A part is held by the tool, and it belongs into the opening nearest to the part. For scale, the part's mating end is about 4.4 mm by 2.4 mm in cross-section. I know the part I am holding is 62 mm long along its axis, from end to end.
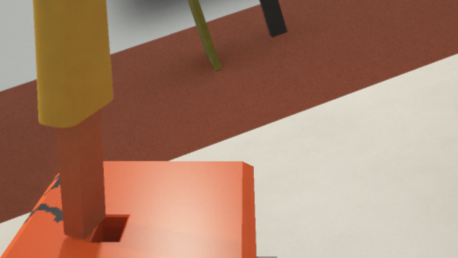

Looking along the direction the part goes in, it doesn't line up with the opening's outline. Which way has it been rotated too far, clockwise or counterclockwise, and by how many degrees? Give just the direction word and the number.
clockwise 17
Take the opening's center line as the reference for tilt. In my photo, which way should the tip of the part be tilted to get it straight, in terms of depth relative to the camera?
Toward the camera
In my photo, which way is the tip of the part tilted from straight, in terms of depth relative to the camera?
Away from the camera
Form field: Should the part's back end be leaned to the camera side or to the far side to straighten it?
The back end should be leaned 3° to the far side.
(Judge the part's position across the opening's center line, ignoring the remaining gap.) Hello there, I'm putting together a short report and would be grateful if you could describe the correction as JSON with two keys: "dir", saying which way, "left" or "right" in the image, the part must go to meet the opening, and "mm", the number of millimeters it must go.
{"dir": "right", "mm": 2.5}
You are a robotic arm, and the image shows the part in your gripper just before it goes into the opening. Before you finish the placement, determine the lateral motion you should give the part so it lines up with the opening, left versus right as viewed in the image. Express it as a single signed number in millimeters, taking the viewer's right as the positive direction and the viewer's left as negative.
+2.5 mm
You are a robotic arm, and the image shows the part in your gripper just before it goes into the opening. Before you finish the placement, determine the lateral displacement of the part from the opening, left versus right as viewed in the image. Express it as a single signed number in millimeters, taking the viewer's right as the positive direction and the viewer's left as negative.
-2.5 mm
